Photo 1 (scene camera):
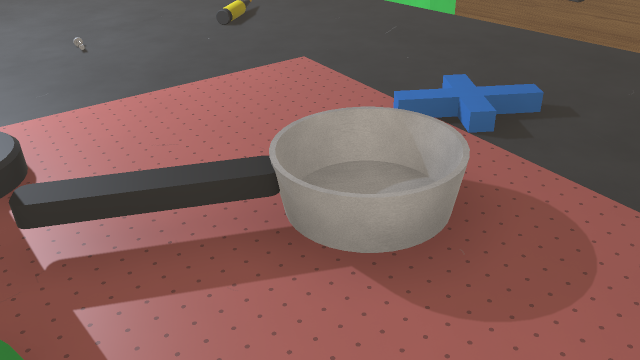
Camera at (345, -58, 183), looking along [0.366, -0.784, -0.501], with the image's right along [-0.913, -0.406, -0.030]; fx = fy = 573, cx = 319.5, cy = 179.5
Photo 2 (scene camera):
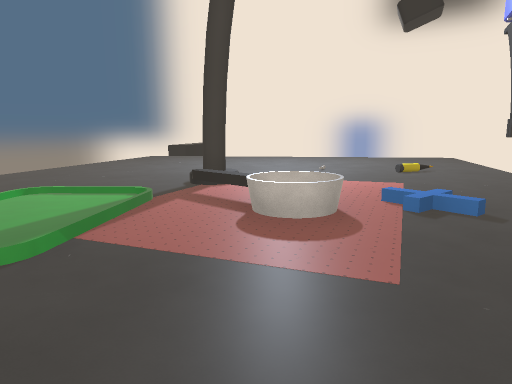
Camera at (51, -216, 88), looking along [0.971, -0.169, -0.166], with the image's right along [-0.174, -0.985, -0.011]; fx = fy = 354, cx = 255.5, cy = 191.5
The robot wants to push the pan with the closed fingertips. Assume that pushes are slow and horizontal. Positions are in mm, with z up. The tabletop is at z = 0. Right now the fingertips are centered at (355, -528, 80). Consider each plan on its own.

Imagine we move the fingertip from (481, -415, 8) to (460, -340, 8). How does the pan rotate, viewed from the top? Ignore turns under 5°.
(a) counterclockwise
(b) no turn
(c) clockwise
b

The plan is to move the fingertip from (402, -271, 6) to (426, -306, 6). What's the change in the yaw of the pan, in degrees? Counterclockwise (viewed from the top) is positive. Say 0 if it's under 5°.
10

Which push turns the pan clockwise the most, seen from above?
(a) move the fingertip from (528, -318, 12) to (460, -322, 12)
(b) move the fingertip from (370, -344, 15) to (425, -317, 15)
(b)

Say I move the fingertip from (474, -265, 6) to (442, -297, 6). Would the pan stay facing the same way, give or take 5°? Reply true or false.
false

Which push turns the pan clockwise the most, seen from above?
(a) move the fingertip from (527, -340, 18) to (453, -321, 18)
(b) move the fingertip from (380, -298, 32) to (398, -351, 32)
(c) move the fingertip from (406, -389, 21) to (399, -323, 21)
(c)

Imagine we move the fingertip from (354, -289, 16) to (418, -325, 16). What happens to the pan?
It slides, and turns counterclockwise by about 15° (seen from above).

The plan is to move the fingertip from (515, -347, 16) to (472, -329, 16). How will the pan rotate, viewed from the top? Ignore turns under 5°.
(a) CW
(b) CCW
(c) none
c

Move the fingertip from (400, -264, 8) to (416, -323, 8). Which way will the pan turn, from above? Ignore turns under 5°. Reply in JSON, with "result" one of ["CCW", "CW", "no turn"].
{"result": "CCW"}
